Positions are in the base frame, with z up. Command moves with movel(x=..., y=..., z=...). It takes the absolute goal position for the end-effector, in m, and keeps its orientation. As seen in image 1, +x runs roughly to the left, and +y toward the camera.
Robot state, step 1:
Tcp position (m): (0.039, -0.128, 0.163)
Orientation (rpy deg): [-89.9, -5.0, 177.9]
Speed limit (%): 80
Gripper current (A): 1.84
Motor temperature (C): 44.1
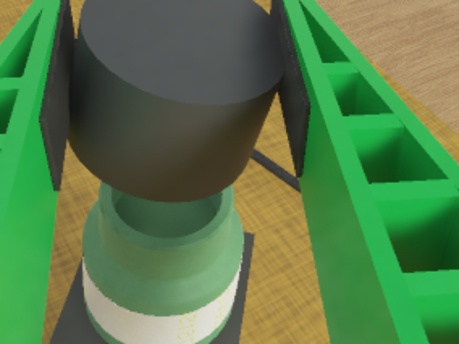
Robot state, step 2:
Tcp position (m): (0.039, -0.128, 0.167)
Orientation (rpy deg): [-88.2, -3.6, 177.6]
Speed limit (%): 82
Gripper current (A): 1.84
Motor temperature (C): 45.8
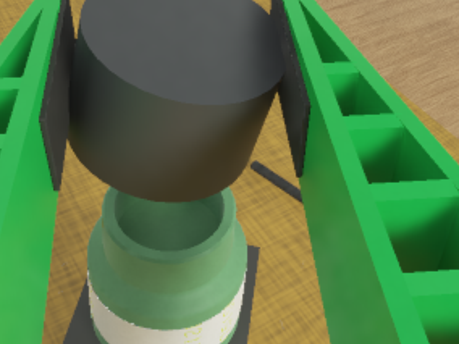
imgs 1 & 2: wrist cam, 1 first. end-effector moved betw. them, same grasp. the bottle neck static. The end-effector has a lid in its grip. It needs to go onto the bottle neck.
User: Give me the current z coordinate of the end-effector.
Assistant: 0.167 m

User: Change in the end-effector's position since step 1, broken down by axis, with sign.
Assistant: (0.000, 0.000, 0.004)

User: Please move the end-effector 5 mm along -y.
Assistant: movel(x=0.039, y=-0.133, z=0.167)
